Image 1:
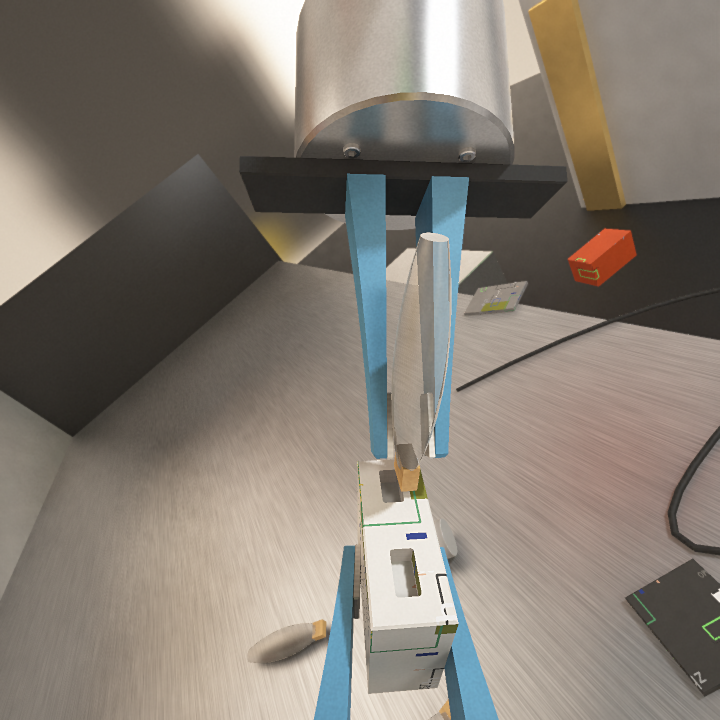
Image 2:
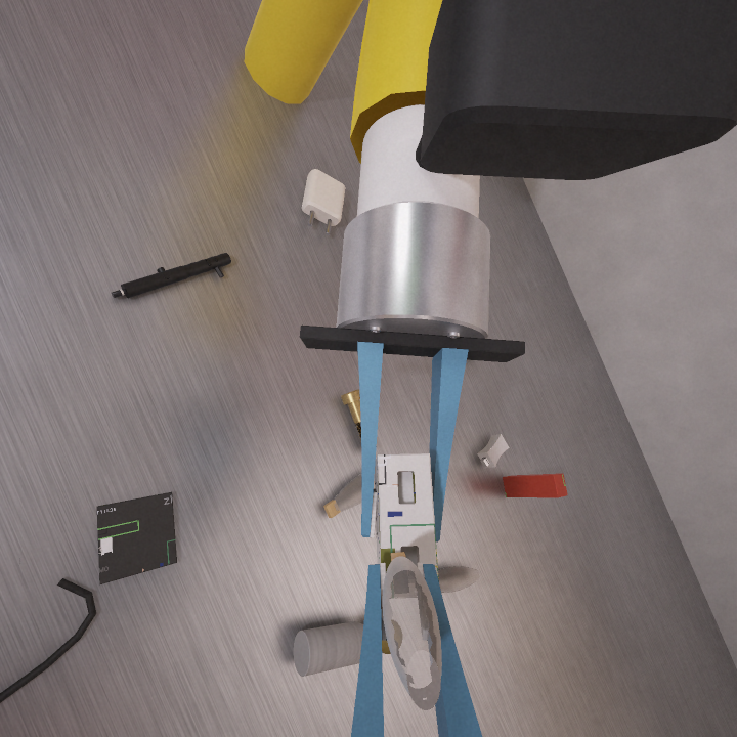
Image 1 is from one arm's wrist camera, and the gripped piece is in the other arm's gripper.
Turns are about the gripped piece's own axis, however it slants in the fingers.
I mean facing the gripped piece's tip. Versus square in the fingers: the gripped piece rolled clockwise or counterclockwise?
Clockwise
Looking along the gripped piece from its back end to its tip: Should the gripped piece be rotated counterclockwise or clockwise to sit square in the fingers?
Clockwise
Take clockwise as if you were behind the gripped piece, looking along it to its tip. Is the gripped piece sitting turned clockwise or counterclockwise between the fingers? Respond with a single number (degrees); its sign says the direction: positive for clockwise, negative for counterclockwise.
-4
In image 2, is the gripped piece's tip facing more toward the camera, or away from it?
Away
